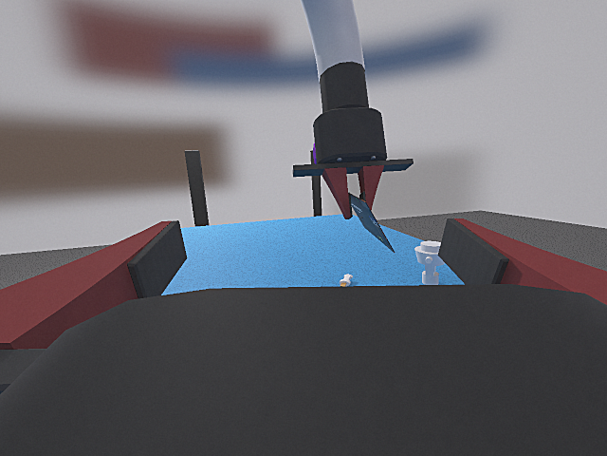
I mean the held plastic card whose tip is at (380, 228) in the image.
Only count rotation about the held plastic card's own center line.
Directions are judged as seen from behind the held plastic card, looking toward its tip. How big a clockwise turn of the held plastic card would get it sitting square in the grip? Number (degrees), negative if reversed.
-30

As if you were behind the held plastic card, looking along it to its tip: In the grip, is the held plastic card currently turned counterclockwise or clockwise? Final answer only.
clockwise

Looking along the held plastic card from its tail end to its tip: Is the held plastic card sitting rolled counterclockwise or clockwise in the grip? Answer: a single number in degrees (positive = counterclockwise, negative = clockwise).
-30

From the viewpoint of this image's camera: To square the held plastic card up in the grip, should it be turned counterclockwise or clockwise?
clockwise
